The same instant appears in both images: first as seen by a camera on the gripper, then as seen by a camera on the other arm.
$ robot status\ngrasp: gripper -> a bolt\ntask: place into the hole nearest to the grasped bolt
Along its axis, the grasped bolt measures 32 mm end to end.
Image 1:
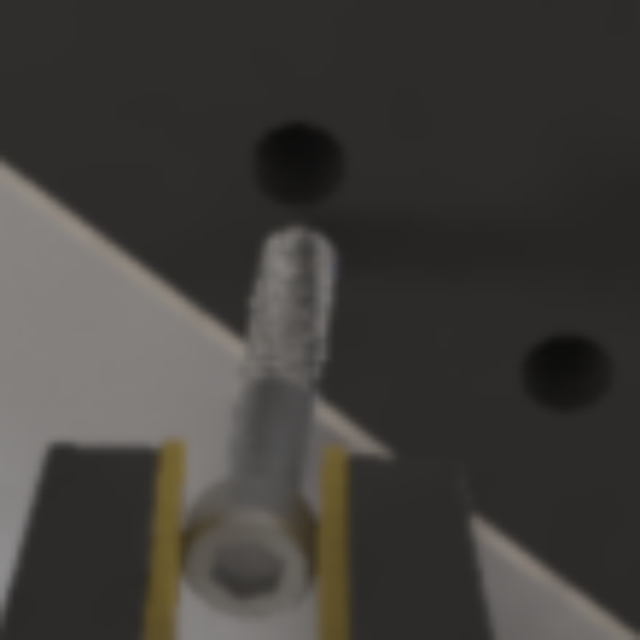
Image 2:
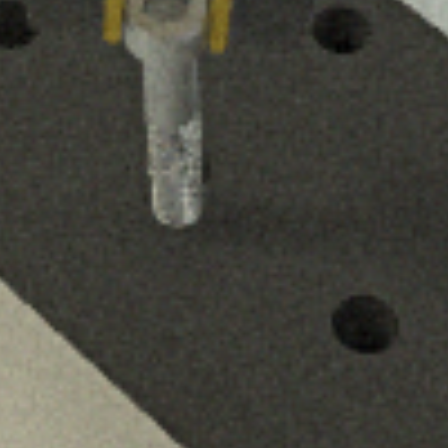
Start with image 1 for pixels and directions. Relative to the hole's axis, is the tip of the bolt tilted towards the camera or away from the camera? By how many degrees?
0 degrees

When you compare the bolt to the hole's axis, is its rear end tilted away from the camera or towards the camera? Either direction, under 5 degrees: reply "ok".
ok

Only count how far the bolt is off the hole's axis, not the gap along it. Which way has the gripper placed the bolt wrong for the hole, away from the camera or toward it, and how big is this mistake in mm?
Away from the camera, 6 mm.
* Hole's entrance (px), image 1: x=298, y=165
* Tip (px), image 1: x=298, y=258
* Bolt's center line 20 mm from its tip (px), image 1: x=268, y=439
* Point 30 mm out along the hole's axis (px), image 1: x=293, y=438
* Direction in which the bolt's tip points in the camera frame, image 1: [0.09, -0.42, 0.90]
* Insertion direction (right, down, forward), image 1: [0.01, -0.42, 0.91]
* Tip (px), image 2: x=178, y=206
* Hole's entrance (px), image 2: x=179, y=166
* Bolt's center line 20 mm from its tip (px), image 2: x=171, y=87
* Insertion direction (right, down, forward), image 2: [-0.07, 0.61, 0.79]
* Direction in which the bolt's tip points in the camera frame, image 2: [0.01, 0.61, 0.79]
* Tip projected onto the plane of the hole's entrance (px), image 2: x=177, y=217
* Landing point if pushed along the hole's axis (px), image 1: x=299, y=241
